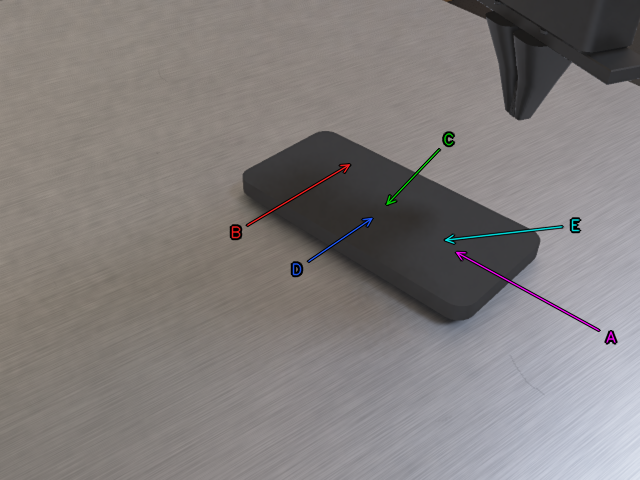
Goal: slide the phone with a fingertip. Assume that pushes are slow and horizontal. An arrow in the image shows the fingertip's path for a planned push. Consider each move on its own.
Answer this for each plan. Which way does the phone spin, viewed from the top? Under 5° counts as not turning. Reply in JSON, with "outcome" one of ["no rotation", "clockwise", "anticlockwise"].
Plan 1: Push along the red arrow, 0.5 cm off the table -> {"outcome": "clockwise"}
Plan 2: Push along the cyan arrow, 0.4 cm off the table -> {"outcome": "clockwise"}
